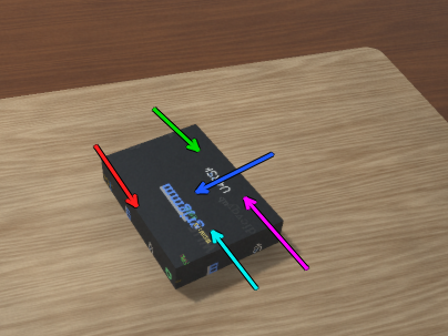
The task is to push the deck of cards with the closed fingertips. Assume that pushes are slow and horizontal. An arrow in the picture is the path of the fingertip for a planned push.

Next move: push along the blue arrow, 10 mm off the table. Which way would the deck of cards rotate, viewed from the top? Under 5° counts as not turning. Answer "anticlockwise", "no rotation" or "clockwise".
no rotation
